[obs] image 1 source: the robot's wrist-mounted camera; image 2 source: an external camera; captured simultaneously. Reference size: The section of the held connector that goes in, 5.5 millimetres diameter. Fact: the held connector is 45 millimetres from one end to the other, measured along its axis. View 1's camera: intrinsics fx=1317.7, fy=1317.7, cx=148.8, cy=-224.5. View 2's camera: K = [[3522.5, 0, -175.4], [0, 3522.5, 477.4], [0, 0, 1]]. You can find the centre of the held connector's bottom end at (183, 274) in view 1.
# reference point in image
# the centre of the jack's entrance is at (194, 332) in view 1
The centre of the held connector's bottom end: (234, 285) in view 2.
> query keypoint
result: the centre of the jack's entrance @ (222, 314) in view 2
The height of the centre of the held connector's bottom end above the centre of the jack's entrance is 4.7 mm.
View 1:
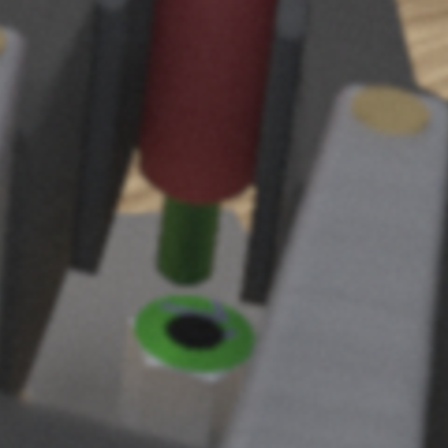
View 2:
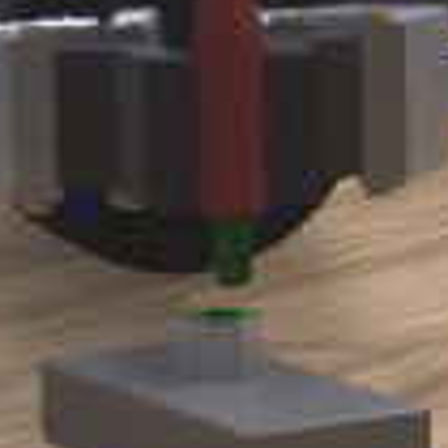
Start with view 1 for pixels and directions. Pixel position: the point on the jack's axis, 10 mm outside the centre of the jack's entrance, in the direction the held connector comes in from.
(207, 233)
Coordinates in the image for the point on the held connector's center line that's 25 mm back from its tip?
(213, 26)
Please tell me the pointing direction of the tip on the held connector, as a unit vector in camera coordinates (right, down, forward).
[-0.10, 0.96, 0.26]
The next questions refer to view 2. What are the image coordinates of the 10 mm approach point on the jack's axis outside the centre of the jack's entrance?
(221, 249)
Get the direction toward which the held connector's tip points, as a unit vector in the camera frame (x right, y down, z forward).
[0.05, 0.98, 0.17]
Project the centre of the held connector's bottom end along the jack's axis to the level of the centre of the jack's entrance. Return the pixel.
(235, 315)
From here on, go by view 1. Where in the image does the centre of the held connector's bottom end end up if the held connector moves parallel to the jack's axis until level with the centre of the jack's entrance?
(177, 319)
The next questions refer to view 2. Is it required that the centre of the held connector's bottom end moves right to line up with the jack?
no
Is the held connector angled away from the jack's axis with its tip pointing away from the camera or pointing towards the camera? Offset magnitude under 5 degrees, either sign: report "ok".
ok
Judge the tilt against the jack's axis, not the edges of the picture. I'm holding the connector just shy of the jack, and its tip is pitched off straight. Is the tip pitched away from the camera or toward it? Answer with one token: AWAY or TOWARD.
TOWARD
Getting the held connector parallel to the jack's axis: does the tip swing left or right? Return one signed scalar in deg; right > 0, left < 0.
-0.4
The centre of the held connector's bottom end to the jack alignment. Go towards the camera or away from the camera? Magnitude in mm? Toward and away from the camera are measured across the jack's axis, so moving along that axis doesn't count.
away, 1 mm
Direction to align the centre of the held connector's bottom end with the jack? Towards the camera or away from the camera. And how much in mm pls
away, 1 mm
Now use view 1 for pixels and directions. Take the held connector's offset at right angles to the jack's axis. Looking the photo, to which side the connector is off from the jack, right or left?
Left
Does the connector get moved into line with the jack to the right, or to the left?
right
